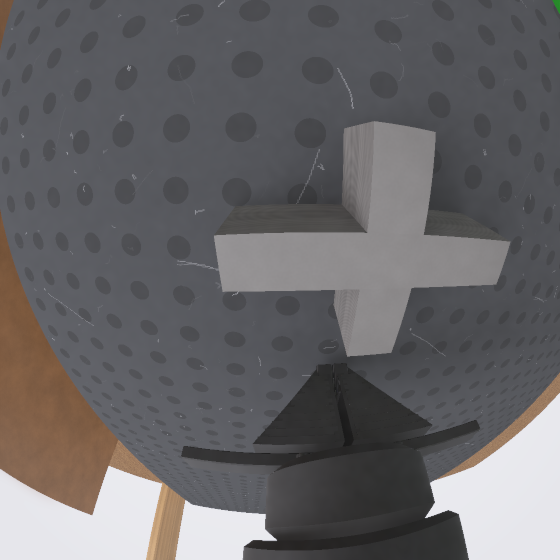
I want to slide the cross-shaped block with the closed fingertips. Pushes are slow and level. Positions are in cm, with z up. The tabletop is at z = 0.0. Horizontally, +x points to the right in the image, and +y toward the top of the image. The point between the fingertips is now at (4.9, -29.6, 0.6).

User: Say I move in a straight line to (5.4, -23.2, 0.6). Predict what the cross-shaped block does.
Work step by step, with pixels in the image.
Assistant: The push goes from (330, 372) to (362, 260).
In the image, it goes mostly up.
The center of mass is at (374, 241). Projected to the push's height, it's at (366, 232).
The push's line passes through the center of mass.
Pushing up, through the center of mass, slides it with almost no turn.
Answer: It slides along with almost no turn.
